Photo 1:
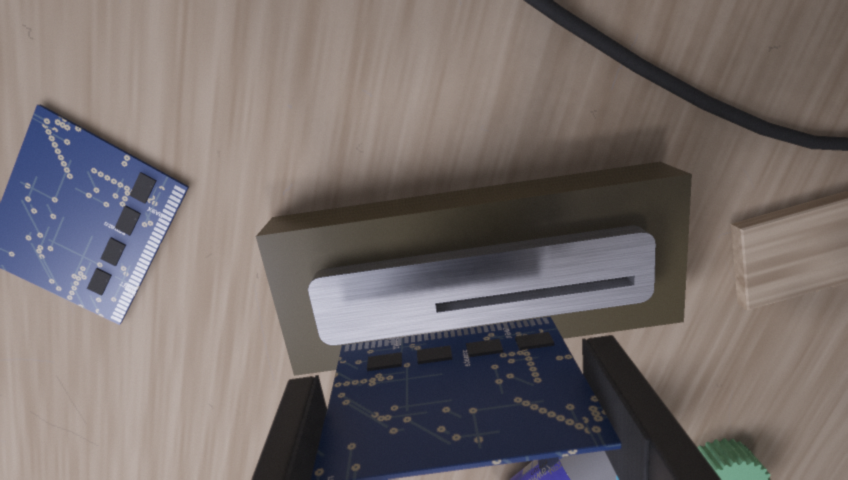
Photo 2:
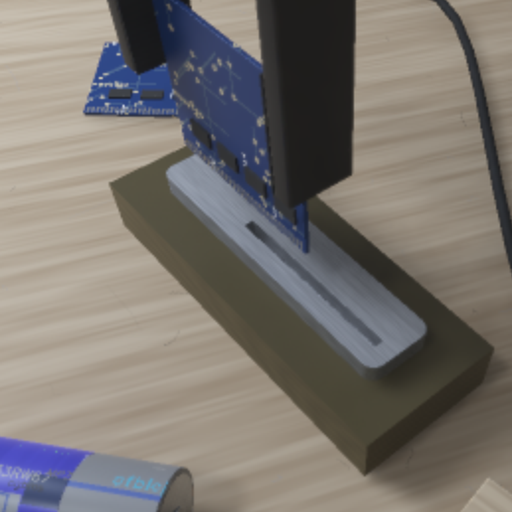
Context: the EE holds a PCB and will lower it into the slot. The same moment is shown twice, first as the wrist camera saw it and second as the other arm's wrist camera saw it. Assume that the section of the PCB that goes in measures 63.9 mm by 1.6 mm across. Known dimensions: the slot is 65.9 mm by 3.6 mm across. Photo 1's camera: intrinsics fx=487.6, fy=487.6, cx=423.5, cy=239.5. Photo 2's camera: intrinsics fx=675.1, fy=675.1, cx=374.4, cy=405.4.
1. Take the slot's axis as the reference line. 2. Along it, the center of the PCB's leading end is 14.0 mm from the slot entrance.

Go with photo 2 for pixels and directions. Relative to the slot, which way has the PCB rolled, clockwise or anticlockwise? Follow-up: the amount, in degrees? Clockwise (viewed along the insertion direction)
0.0 degrees

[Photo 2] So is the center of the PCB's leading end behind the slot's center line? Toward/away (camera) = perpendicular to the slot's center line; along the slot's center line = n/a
yes

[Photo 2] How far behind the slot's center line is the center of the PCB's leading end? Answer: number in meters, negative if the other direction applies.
0.0249

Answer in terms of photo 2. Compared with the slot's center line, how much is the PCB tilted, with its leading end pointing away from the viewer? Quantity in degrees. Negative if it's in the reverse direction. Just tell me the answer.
0.0
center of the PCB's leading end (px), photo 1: [446, 332]
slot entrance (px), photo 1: [534, 294]
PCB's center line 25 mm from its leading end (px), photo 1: [453, 383]
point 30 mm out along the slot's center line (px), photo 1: [562, 343]
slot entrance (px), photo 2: [310, 280]
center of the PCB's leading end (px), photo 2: [244, 196]
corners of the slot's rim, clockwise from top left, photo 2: [244, 225], [252, 220], [383, 341], [374, 347]
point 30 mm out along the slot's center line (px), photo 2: [306, 208]
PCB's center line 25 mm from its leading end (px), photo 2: [234, 127]
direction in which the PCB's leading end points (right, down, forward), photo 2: [-0.05, 0.51, 0.86]
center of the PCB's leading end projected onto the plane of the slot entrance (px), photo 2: [249, 228]
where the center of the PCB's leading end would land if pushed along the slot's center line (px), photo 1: [442, 310]
